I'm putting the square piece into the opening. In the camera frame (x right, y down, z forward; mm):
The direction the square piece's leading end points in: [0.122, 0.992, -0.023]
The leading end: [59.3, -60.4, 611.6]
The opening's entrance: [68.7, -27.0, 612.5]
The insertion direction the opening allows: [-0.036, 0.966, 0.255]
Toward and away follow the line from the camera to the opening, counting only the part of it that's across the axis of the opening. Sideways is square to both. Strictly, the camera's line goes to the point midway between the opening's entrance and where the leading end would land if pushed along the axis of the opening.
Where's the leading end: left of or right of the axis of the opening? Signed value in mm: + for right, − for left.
-11
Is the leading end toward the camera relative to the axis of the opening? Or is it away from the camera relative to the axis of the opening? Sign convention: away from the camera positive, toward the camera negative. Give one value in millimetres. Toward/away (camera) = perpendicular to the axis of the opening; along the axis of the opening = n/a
6
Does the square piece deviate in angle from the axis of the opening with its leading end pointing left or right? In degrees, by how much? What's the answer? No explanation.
Right, 11 degrees
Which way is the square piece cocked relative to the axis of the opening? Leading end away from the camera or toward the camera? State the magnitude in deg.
Toward, 15 degrees
